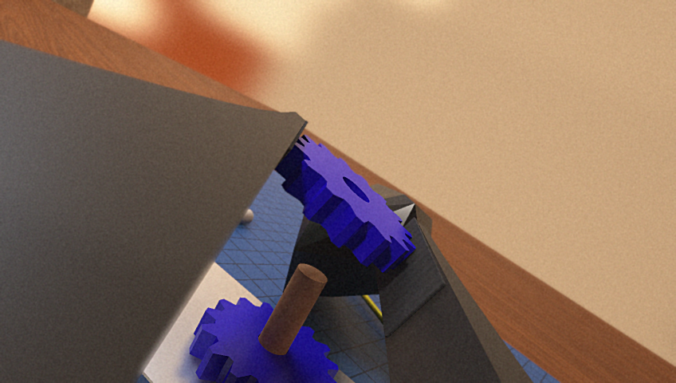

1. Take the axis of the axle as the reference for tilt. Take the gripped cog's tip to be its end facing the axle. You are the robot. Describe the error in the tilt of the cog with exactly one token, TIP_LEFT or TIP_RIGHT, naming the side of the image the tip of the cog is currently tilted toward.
TIP_LEFT

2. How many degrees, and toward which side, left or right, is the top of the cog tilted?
14 degrees, right

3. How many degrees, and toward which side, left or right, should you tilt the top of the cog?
14 degrees, left

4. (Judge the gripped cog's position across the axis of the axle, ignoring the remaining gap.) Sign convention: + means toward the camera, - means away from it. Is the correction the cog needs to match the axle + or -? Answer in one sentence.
The correction is -.

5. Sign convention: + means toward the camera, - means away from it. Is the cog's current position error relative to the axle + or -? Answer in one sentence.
The error is +.

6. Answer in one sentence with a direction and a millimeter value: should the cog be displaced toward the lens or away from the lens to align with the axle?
It should be displaced 2 mm away from the lens.

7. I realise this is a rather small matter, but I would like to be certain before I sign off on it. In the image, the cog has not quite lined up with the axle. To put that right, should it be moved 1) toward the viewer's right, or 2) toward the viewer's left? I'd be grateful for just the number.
1

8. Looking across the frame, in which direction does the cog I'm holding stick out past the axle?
To the left.

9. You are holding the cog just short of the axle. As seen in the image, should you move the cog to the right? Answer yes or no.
Yes

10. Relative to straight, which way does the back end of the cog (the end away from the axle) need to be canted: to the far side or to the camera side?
Far side

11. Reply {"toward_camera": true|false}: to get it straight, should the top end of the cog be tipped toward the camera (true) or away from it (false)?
{"toward_camera": false}
